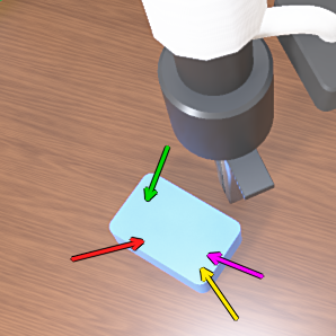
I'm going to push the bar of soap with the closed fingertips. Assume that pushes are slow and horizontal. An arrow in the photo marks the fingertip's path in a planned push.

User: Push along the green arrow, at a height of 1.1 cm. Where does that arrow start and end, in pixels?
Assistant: From (167, 147) to (147, 198)

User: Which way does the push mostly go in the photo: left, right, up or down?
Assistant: down

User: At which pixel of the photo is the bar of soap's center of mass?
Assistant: (177, 232)

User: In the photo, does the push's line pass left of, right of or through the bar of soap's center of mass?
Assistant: Left of it

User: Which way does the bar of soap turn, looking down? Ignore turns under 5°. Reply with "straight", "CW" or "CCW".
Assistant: CCW
